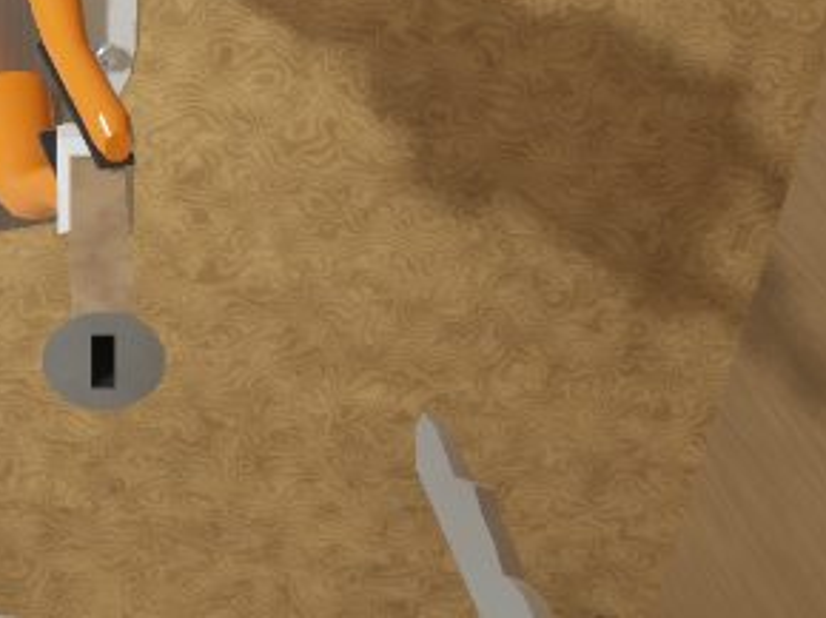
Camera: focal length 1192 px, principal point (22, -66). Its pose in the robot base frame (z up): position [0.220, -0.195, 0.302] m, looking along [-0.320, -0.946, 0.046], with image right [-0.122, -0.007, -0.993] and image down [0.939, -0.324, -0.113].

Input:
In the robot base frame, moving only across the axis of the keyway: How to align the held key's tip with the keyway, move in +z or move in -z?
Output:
+z
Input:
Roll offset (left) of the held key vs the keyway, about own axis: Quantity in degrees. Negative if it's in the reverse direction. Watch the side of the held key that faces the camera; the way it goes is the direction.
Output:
-19.0
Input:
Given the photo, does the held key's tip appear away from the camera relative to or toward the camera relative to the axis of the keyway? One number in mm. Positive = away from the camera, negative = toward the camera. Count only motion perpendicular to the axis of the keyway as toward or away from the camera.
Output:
10.3
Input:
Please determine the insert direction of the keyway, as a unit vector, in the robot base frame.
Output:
[-0.65, -0.76, 0.05]
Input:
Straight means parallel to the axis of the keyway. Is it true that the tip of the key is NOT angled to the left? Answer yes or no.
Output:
no
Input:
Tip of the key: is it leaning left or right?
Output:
Left.
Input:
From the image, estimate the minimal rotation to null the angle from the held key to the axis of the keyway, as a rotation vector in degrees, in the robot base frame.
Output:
[1, -1, -5]
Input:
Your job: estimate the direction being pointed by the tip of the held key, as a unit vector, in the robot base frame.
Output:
[-0.58, -0.81, 0.07]
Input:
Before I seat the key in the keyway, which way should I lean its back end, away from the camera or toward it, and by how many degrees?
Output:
Away from the camera, by 3.9 degrees.
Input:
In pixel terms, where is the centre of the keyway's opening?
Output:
(103, 361)
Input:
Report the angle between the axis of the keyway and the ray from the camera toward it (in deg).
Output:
41.3 deg
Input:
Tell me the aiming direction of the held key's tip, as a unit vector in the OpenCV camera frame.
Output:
[0.00, -0.30, 0.96]
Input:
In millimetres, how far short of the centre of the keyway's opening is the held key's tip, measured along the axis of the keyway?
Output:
3.8 mm
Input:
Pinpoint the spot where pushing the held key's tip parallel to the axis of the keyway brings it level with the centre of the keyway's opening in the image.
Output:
(417, 393)
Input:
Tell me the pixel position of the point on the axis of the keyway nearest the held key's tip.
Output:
(105, 389)
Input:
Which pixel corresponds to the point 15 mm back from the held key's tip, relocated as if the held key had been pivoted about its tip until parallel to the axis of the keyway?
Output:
(479, 555)
